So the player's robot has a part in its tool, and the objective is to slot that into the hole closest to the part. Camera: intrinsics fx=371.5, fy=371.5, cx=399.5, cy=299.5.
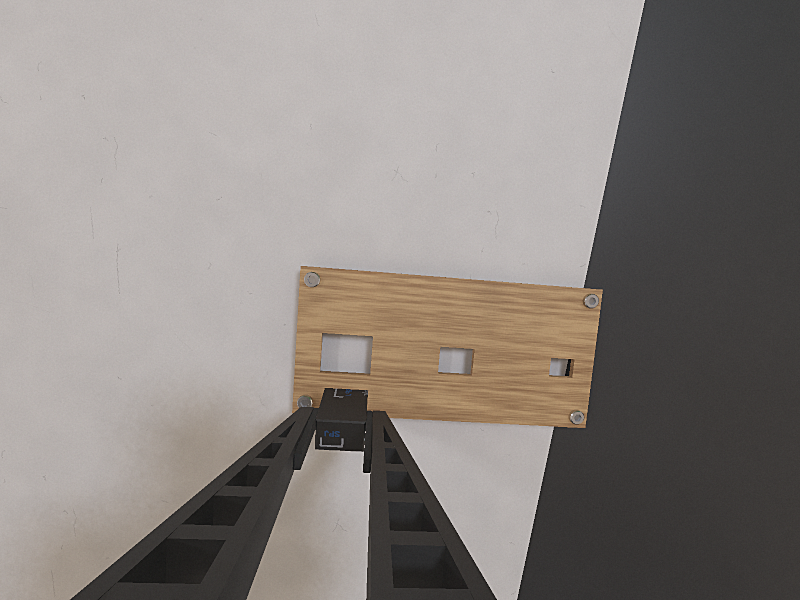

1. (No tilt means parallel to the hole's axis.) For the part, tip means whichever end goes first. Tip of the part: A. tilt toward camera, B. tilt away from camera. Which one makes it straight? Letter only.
B
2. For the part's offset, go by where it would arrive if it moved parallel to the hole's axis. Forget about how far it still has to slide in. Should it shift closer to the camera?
Yes
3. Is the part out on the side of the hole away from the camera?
Yes
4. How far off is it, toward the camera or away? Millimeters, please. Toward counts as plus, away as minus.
-14 mm
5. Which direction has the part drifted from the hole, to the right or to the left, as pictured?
It has drifted to the right.
